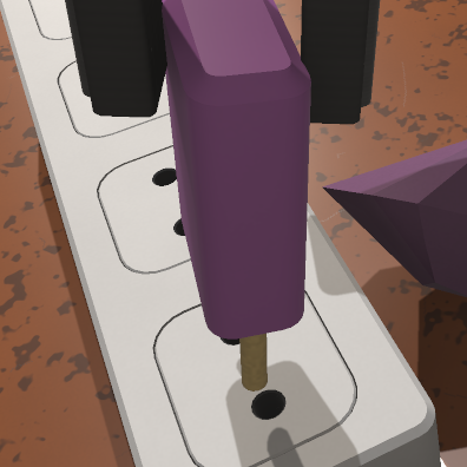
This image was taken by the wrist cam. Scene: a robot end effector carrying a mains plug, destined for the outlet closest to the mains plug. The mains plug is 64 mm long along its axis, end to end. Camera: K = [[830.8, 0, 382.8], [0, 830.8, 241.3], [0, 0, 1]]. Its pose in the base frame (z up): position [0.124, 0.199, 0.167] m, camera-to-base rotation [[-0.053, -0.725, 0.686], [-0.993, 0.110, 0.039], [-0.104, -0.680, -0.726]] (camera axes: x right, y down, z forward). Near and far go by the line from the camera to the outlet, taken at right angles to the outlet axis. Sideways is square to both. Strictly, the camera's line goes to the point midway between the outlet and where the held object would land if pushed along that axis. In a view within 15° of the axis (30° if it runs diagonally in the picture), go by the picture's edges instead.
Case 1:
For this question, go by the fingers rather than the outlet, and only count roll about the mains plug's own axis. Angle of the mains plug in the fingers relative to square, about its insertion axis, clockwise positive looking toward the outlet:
-15°
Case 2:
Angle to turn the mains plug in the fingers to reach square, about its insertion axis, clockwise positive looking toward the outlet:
+15°
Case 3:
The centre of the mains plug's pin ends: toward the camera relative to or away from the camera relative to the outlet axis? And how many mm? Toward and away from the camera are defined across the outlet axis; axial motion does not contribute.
toward, 2.9 mm
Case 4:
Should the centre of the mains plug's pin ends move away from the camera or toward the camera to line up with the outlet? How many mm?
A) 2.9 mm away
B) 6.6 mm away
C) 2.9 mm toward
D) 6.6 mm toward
A
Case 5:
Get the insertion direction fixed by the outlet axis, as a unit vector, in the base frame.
[0.00, 0.00, -1.00]
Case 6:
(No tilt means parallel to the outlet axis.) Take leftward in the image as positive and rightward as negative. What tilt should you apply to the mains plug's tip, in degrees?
-11°
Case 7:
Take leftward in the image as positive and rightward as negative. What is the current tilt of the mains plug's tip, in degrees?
11°
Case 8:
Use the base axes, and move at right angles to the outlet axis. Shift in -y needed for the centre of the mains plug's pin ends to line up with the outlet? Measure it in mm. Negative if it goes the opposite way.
-1.3
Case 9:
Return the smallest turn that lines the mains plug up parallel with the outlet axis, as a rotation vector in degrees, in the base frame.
[-11, -3, 0]
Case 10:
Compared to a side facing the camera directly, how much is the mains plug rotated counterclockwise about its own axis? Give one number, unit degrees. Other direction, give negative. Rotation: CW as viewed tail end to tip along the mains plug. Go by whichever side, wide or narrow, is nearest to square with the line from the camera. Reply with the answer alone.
10
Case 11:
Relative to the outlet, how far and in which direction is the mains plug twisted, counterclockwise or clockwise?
It's twisted 7° clockwise.
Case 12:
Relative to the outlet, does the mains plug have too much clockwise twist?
Yes.
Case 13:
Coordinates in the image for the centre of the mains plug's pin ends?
(243, 340)
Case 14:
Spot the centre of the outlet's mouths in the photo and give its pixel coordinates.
(251, 366)
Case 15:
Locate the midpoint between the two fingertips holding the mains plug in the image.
(232, 90)
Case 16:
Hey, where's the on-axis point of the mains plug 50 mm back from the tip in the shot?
(232, 106)
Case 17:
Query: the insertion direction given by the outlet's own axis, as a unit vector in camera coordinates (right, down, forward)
[0.10, 0.68, 0.73]
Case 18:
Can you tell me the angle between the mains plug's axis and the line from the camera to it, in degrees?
40°
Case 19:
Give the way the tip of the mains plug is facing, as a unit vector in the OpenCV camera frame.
[-0.09, 0.72, 0.69]
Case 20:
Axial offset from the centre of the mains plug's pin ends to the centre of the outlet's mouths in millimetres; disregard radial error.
11.7 mm
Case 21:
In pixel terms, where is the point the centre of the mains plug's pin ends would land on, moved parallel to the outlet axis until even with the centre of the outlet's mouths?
(257, 377)
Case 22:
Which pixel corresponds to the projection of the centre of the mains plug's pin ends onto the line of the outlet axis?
(237, 329)
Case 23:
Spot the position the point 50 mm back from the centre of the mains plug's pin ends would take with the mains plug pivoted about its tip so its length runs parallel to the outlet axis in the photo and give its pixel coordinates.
(159, 120)
